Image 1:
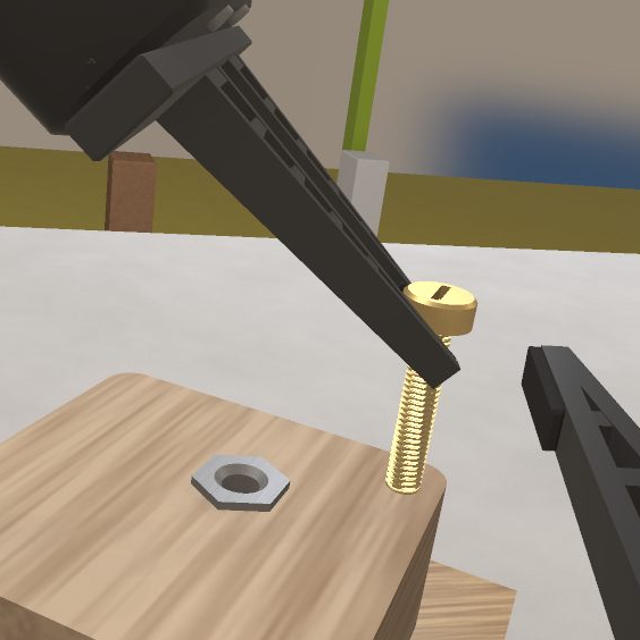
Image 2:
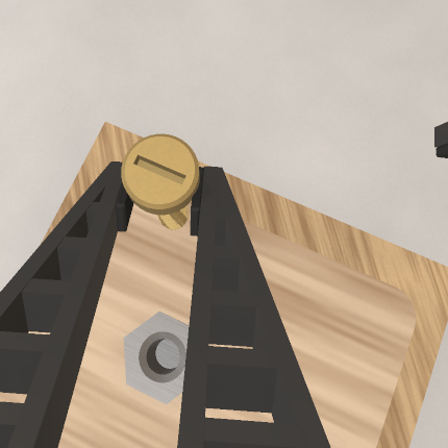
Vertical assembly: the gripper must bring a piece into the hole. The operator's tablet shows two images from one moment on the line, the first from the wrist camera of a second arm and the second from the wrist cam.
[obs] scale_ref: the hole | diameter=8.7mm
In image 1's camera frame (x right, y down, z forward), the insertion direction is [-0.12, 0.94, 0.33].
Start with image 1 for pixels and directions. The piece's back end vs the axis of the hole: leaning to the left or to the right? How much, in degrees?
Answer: 0°
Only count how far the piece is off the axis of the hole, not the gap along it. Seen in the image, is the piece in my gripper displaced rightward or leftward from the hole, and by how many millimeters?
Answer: Rightward, 35.7 mm
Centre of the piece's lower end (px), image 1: [402, 485]
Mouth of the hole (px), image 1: [241, 478]
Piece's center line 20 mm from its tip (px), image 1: [418, 405]
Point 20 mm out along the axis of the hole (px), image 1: [251, 398]
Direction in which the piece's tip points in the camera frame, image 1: [-0.12, 0.93, 0.34]
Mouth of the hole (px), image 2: [162, 356]
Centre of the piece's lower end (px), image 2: [173, 215]
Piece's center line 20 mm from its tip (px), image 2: [168, 199]
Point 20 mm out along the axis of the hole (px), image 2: [155, 360]
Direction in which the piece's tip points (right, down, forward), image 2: [0.04, 0.32, 0.95]
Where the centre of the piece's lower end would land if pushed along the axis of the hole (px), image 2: [174, 218]
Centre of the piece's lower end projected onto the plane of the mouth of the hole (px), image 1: [399, 500]
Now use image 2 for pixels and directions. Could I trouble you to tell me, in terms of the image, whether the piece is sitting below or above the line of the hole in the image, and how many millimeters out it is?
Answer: Above, 35.7 mm
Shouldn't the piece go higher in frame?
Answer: No
